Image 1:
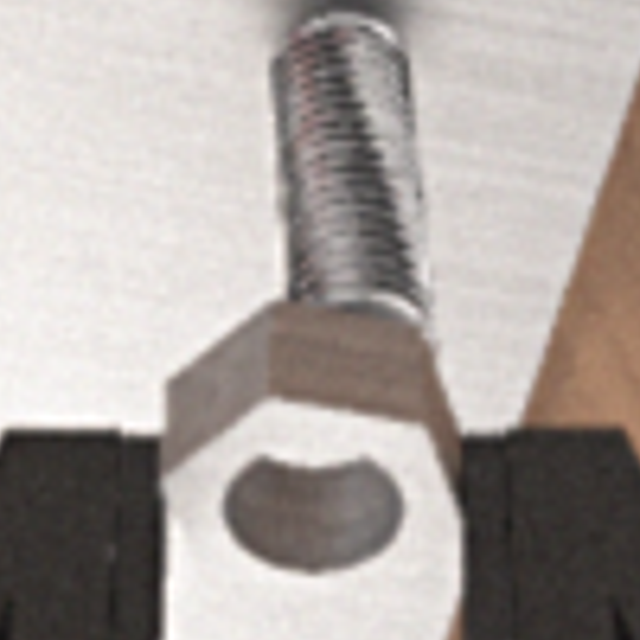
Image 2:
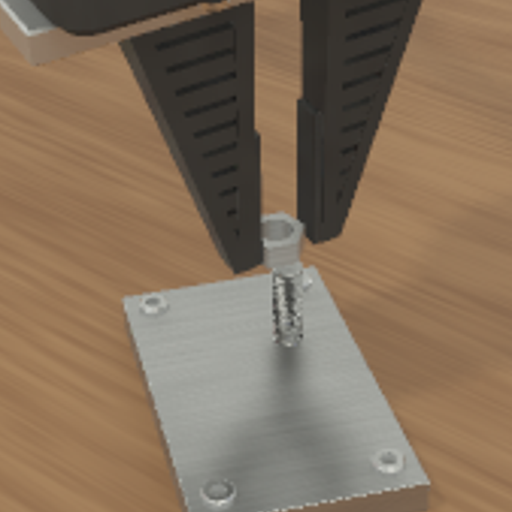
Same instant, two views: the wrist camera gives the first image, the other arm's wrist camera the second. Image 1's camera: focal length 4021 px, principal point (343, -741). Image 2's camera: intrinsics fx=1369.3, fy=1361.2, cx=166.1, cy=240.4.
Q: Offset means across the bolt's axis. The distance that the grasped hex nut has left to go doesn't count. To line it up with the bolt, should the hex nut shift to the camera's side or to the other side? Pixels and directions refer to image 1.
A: the other side

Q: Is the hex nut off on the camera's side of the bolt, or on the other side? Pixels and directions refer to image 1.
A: the camera's side

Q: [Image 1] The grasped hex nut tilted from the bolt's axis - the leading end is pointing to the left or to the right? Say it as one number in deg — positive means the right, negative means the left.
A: 3

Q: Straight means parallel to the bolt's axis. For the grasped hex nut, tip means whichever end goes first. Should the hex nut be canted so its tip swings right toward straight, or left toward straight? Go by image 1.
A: Left
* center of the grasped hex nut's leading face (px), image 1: (314, 401)
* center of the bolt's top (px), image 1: (360, 356)
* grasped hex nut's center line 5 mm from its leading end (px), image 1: (313, 507)
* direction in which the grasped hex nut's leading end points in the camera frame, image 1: [0.00, -0.50, 0.87]
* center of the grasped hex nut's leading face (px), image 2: (276, 251)
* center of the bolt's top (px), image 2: (287, 265)
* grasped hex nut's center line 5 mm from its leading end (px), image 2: (275, 230)
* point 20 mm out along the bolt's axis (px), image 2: (287, 175)
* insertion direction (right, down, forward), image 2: [0.05, 0.83, 0.56]
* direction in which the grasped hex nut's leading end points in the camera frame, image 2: [0.06, 0.78, 0.63]
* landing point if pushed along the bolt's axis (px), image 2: (276, 266)
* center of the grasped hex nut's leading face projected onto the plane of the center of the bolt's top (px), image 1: (310, 337)
